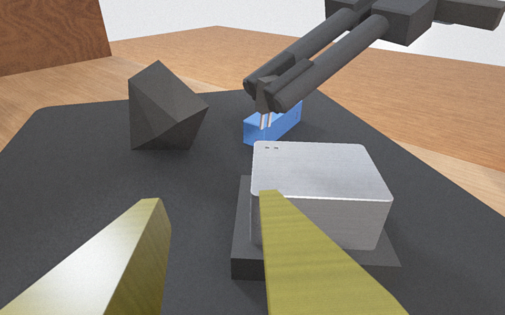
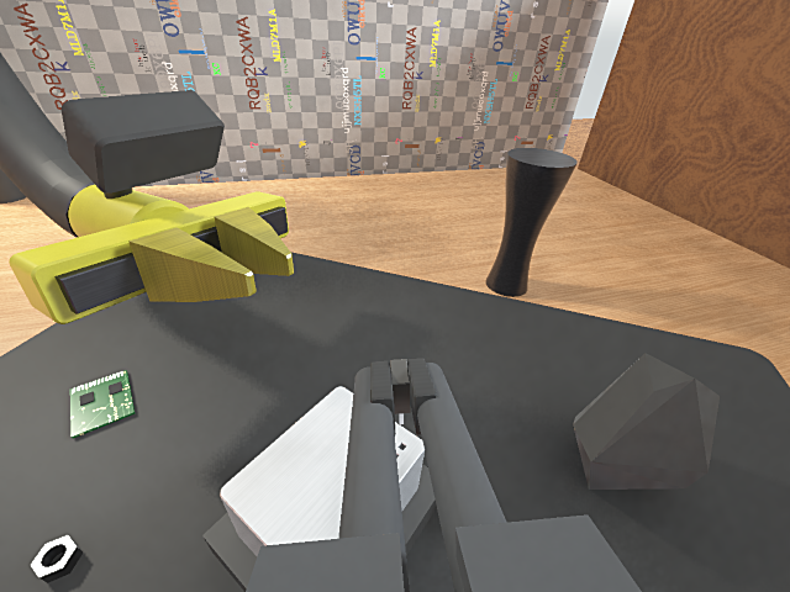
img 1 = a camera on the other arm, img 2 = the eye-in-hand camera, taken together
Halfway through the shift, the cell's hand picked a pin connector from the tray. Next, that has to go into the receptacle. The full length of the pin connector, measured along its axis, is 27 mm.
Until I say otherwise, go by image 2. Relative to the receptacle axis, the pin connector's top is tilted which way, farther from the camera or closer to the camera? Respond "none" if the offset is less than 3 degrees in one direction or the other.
none
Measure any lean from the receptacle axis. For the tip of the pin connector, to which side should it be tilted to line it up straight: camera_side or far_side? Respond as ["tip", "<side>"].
["tip", "camera_side"]
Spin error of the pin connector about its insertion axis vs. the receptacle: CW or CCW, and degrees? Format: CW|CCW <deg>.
CCW 41
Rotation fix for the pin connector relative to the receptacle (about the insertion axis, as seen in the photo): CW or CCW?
CW
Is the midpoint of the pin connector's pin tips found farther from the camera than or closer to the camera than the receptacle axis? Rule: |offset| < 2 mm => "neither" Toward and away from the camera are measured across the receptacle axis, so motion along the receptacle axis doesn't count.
farther
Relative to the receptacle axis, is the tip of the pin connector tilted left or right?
right
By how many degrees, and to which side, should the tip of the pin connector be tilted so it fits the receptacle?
4° to the left
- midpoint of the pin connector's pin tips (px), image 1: (264, 127)
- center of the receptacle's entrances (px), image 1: (272, 147)
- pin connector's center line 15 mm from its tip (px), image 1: (268, 101)
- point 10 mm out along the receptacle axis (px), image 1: (273, 131)
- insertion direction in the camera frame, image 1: [-0.01, 0.84, 0.54]
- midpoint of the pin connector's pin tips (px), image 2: (400, 417)
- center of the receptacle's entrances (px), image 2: (398, 450)
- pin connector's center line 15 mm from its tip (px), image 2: (400, 392)
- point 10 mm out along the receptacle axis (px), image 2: (399, 436)
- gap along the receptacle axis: 14.1 mm
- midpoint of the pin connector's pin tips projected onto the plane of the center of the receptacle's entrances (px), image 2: (398, 438)
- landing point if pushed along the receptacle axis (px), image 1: (263, 150)
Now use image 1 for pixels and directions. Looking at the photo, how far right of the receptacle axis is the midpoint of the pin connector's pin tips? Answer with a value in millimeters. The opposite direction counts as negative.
-4.6
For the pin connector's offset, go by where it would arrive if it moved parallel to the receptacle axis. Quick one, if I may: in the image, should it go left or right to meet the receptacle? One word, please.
right
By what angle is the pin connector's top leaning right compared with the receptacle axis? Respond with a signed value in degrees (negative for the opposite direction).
4
